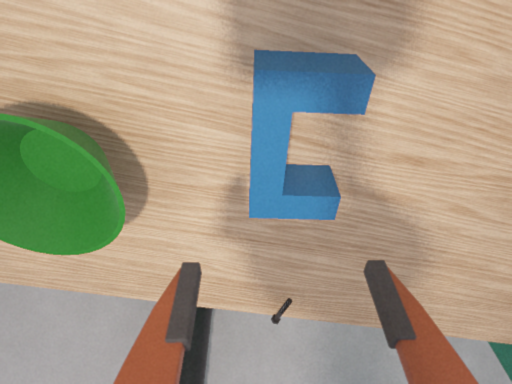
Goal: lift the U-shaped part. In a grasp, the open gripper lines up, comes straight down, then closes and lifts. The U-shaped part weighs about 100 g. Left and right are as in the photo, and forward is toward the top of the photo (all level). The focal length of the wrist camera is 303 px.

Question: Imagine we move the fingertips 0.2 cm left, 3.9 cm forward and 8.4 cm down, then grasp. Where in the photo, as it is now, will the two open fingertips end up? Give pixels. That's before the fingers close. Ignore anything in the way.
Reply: [210, 81] and [329, 80]

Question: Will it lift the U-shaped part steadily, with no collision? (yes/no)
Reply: no

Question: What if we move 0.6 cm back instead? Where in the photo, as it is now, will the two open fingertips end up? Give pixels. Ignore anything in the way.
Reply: [203, 277] and [360, 275]

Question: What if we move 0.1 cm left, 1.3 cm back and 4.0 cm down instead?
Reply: [212, 217] and [333, 215]
